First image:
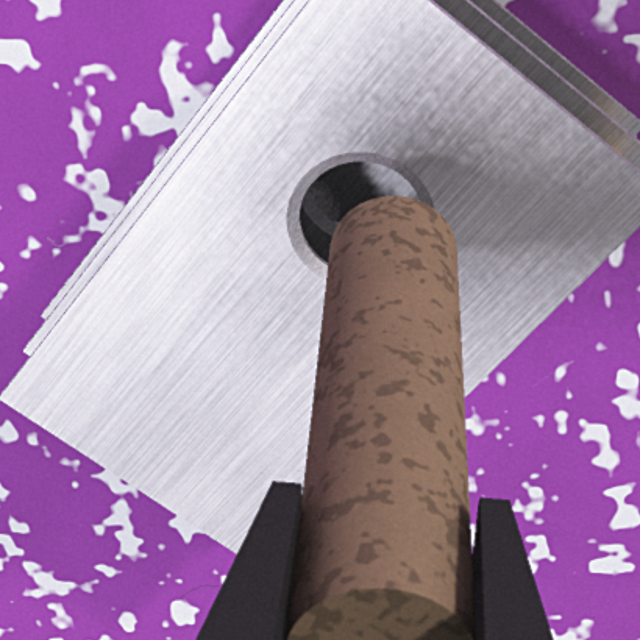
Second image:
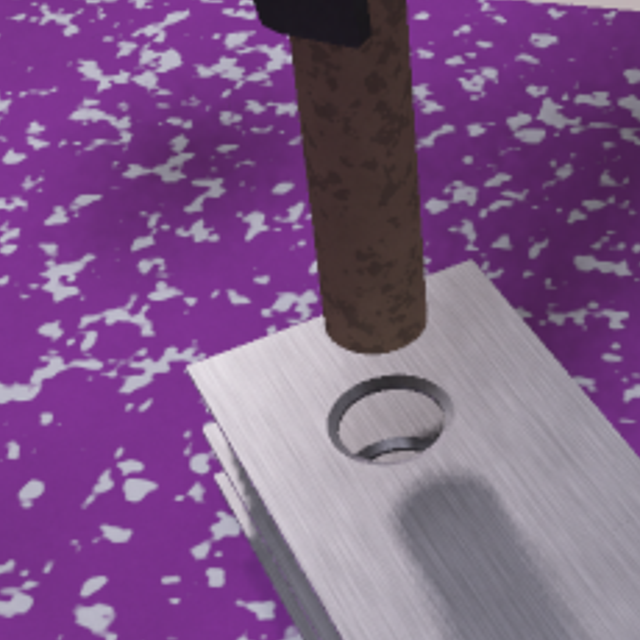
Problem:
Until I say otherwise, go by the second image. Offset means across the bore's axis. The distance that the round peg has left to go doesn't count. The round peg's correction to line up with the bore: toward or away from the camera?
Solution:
Toward
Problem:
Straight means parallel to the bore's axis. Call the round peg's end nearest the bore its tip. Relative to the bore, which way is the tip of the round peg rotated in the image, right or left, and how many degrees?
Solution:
Left, 2 degrees
